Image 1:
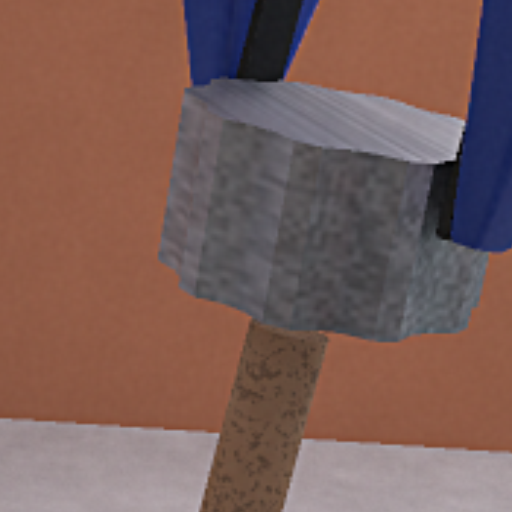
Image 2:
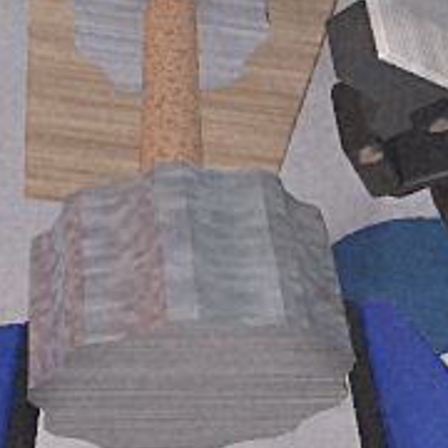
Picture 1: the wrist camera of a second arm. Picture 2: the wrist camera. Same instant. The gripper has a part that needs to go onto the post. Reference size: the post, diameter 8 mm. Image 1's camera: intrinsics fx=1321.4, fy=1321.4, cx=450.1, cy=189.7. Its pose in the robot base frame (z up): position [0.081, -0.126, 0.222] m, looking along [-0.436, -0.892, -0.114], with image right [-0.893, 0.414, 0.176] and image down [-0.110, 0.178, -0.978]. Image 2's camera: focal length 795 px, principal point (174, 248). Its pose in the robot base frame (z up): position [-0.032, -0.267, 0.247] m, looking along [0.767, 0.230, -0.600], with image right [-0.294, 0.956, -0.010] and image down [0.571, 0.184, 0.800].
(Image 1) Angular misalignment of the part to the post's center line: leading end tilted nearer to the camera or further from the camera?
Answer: Further

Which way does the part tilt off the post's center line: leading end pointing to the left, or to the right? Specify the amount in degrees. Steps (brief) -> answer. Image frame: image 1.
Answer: Leading end at (320, 279)
10 mm back along its center line: (338, 183)
If it were straight, that would be at (346, 182)
The difference has a component of 7.5 px to the left
At about 10.19 px/mm, that's 7.5 / 10.19 = 0.7 mm
Its tail end leans asin(0.7 / 10) = 4° that way, so its leading end points to the right
Answer: Right, 4°
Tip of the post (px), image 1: (289, 329)
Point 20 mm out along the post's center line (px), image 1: (342, 134)
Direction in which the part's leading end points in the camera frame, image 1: [-0.20, 0.96, 0.22]
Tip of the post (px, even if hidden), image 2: (171, 229)
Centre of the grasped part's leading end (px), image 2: (178, 255)
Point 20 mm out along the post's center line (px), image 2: (172, 375)
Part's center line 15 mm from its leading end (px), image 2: (192, 382)
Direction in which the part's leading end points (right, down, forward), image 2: [-0.09, -0.83, 0.55]
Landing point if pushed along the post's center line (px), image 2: (178, 219)
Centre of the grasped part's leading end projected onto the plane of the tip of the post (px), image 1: (306, 332)
